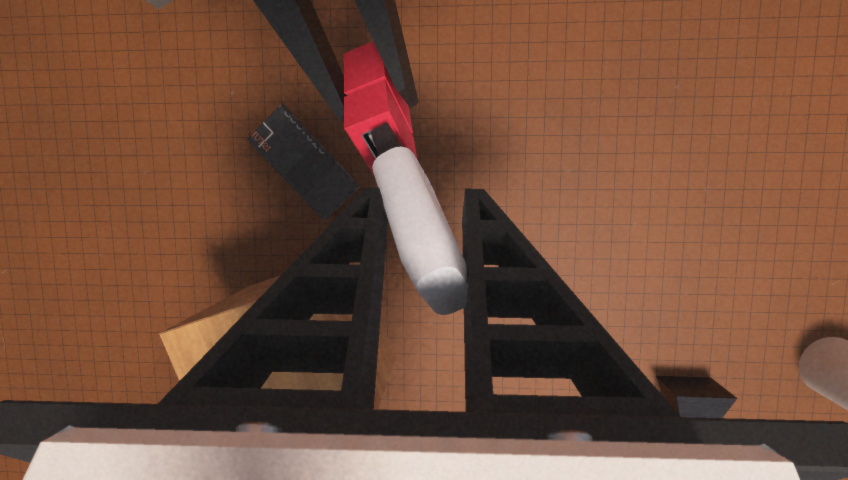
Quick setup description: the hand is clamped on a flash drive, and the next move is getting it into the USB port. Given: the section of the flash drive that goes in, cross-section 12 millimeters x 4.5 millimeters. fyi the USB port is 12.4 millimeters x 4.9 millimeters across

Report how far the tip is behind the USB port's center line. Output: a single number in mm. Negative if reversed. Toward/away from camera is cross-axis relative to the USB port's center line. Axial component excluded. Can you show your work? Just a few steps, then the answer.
Tip at (390, 145), USB port at (383, 150)
Gap along the axis ≈ 2.2 mm
Pushed straight in, it lands at (389, 139)
Its miss has a component of 10.2 px toward the viewer
Scale that way ≈ 3.38 px/mm
Offset = 10.2 / 3.38 = 3.0 mm
Answer: -3.0

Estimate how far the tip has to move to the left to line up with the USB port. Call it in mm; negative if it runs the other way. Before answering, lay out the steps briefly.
Tip at (390, 145), USB port at (383, 150)
Gap along the axis ≈ 2.2 mm
Pushed straight in, it lands at (389, 139)
Its miss has a component of 7.5 px to the right
Scale that way ≈ 4.23 px/mm
Offset = 7.5 / 4.23 = 1.8 mm
Answer: +1.8

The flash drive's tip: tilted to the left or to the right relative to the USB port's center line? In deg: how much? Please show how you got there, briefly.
Tip at (390, 145)
30 mm back along its center line: (423, 233)
If it were straight, that would be at (401, 244)
The difference has a component of 23.4 px to the right
At about 5.28 px/mm, that's 23.4 / 5.28 = 4.4 mm
Its tail end leans asin(4.4 / 30) = 8° that way, so its tip points to the left
Answer: Left, 8 degrees

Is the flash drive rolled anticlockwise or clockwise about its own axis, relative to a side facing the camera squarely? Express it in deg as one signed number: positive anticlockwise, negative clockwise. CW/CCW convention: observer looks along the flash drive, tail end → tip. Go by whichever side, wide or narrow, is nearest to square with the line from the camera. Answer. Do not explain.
+9

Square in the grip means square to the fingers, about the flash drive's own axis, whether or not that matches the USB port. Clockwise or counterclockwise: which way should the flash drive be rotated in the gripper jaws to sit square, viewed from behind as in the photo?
Clockwise

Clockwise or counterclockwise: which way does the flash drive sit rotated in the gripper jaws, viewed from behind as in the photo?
Counterclockwise

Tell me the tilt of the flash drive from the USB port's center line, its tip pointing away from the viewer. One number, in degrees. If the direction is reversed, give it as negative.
+4

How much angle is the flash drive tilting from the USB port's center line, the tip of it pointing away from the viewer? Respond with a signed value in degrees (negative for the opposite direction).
+4

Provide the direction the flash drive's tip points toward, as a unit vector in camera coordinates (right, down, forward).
[-0.26, -0.69, 0.68]

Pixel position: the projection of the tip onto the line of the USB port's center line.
(383, 156)
